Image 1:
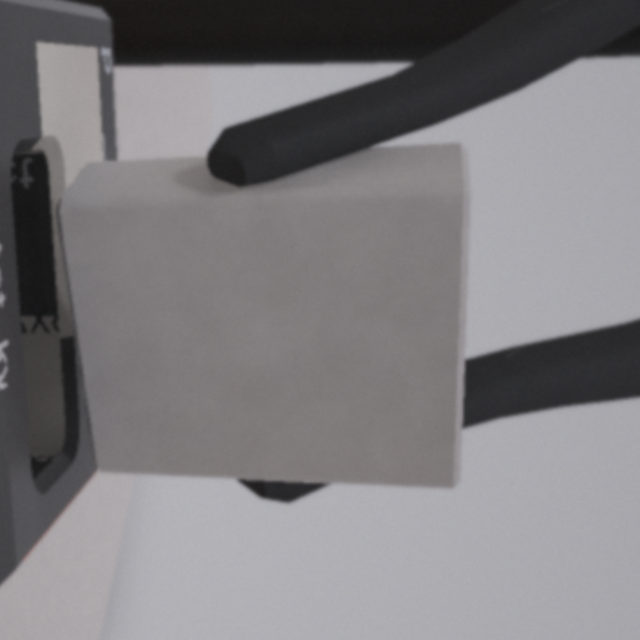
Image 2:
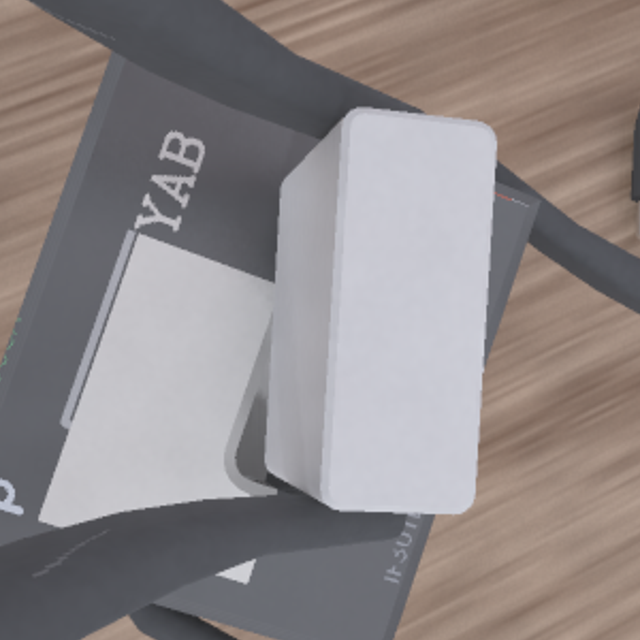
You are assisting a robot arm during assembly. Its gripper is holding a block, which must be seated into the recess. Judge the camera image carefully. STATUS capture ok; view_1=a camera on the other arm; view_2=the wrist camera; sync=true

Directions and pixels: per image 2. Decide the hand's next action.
Roll the block 16° clockwise, as seen from its rear end. Move the block 2 mm to the right and 2 mm toward the bottom of the picture. Then guide it straight in.

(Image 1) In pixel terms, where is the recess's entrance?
[48, 314]

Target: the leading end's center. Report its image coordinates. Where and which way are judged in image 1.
[90, 321]

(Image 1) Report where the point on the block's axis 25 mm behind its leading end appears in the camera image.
[399, 320]

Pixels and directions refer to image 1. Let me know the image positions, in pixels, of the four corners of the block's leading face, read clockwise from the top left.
[85, 165], [118, 415], [94, 471], [54, 206]

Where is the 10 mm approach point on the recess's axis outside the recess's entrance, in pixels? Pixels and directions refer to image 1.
[165, 313]

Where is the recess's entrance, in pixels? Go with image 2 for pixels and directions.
[343, 349]

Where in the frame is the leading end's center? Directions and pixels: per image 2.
[331, 329]

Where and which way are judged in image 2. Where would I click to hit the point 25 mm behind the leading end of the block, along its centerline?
[395, 316]

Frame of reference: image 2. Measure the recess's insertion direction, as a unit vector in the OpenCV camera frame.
[-0.26, -0.04, 0.96]

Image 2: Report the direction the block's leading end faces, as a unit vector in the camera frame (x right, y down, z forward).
[-0.26, -0.04, 0.96]

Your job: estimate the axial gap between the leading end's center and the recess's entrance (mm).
3 mm

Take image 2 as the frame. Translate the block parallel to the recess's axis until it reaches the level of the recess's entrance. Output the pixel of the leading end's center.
[325, 330]

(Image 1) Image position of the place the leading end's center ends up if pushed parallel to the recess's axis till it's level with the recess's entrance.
[56, 321]

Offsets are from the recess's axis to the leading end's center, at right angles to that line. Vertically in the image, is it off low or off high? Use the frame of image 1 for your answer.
Low

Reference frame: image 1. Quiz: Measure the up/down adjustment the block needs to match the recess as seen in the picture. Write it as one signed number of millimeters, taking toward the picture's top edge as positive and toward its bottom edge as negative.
+1 mm
